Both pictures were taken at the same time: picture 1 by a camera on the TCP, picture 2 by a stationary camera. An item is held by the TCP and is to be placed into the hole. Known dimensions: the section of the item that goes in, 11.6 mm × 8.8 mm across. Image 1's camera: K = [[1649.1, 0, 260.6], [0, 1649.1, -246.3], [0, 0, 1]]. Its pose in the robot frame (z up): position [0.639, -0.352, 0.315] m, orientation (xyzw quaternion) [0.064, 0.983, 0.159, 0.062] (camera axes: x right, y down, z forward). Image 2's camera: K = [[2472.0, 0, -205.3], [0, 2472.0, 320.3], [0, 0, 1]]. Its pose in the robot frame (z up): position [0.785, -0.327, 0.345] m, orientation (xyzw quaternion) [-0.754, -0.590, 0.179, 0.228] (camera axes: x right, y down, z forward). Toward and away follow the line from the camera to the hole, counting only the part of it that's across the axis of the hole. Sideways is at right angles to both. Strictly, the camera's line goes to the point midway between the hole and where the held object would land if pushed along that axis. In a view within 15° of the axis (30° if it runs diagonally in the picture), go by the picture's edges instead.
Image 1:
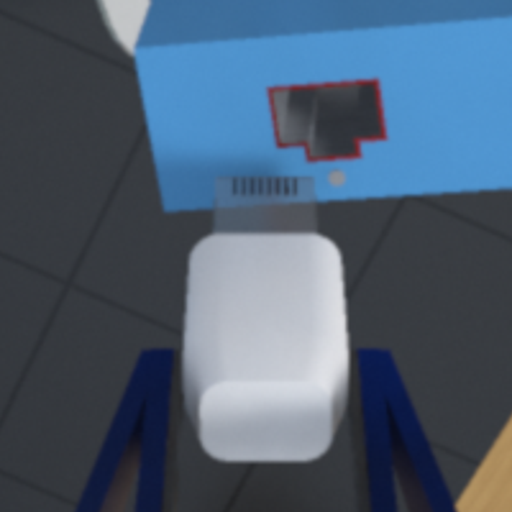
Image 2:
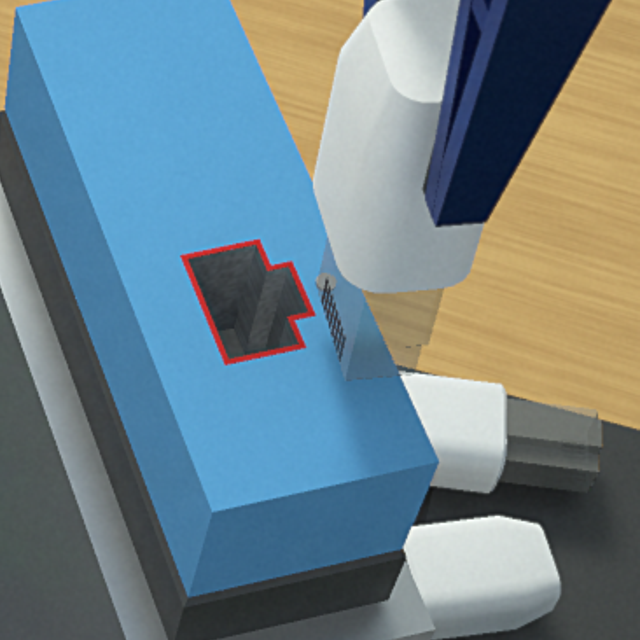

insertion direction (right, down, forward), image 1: [0.10, -0.32, 0.94]
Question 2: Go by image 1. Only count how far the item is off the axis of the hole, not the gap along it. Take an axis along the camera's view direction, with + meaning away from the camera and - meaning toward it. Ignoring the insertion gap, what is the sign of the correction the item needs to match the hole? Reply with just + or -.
-
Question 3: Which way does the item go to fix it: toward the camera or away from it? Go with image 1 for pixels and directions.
Toward the camera, 11 mm.
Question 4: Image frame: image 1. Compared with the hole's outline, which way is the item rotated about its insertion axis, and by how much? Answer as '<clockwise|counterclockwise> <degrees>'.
clockwise 8
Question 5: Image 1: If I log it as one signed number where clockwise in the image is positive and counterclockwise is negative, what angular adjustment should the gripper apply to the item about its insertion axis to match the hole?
-8°
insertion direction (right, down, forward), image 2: [0.00, 0.56, 0.83]
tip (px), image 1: (264, 199)
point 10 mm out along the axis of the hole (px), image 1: (321, 160)
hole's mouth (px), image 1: (327, 113)
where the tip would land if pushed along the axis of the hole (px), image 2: (356, 352)
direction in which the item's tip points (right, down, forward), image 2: [0.02, 0.64, 0.77]
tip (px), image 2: (364, 331)
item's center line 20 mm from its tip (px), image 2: (399, 188)
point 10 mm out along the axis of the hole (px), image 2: (258, 241)
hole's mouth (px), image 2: (242, 301)
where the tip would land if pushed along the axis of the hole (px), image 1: (268, 181)
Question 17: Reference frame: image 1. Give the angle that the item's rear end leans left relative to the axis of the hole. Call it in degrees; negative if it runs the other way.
-6
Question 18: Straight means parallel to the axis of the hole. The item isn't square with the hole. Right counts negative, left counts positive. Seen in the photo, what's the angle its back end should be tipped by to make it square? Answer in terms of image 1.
6°
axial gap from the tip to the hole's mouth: 4 mm
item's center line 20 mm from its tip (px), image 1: (265, 307)
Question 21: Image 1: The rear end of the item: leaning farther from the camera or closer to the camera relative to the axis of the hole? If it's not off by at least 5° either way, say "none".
none
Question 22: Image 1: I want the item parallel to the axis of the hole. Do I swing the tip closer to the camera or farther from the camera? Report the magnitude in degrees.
1° closer
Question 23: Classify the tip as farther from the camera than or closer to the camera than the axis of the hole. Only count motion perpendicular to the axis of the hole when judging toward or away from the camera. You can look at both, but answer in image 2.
closer
